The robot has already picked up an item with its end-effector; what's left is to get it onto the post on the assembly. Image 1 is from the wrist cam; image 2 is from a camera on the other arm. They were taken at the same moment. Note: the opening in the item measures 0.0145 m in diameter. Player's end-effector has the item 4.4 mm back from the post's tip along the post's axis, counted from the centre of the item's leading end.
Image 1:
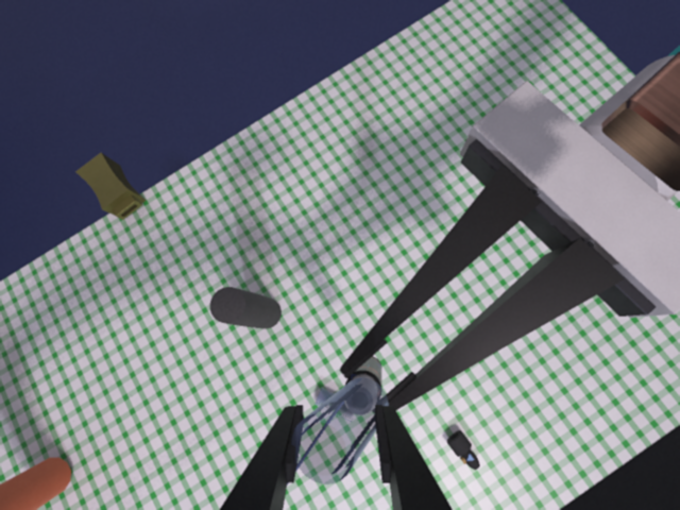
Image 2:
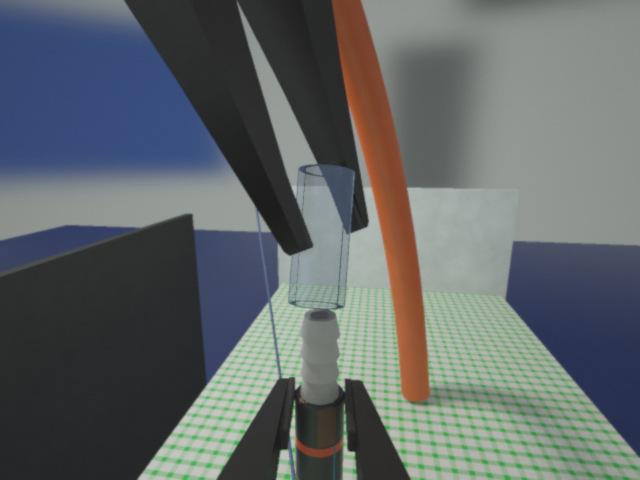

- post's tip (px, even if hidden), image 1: [359, 400]
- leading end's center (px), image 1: [364, 402]
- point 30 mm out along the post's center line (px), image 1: [354, 417]
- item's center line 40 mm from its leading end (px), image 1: [328, 441]
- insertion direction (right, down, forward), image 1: [0.11, 0.19, 0.98]
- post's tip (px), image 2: [320, 314]
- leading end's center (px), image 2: [316, 304]
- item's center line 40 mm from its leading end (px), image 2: [325, 187]
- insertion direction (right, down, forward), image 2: [-0.01, 0.98, 0.21]
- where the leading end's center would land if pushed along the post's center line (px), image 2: [316, 316]
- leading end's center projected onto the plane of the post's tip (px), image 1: [364, 400]
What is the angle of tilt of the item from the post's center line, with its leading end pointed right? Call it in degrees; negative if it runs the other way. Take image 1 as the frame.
13
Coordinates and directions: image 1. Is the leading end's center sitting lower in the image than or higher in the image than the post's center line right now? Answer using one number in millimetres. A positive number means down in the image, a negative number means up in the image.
-0.1
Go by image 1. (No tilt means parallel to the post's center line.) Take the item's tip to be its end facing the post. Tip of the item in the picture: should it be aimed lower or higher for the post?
lower
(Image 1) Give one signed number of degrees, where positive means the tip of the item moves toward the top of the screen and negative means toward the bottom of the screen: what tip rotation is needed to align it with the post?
-6
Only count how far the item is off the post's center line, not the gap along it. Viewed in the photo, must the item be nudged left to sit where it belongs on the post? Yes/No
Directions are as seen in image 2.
No
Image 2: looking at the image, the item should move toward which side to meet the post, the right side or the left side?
the right side
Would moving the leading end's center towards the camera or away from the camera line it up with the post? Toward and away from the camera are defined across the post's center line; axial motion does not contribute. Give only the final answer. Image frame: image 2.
away
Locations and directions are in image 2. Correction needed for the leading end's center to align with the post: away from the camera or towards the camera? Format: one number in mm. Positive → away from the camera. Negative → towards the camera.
1.7
